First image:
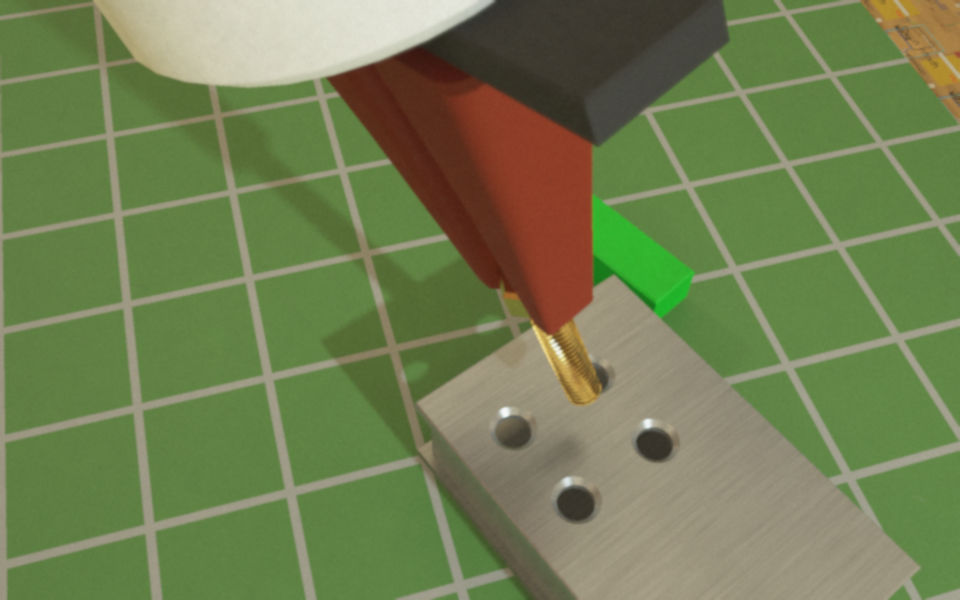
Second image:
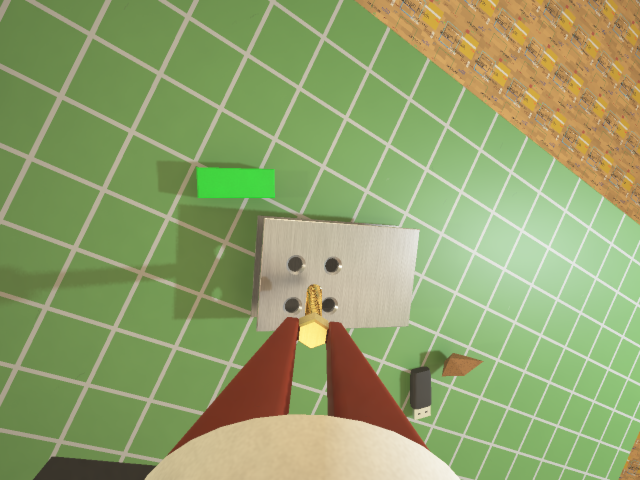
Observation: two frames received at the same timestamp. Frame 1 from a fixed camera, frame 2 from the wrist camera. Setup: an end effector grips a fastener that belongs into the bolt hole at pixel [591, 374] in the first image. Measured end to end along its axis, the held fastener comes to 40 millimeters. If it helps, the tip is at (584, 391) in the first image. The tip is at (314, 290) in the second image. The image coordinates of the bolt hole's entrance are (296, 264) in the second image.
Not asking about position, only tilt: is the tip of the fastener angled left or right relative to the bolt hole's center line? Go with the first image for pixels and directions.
Right
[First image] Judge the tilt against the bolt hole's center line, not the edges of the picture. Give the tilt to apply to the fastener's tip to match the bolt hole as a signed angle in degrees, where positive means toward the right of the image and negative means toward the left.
-21°
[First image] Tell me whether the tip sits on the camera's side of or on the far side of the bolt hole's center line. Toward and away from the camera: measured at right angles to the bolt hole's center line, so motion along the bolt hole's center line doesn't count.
Camera's side
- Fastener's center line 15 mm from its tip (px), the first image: (565, 350)
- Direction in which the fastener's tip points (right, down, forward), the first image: [0.32, 0.62, 0.71]
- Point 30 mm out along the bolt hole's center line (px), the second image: (311, 277)
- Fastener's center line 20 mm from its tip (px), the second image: (313, 310)
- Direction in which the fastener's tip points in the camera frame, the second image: [0.00, -0.31, 0.95]
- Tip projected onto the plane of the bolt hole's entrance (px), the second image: (307, 284)
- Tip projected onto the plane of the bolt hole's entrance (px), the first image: (577, 421)
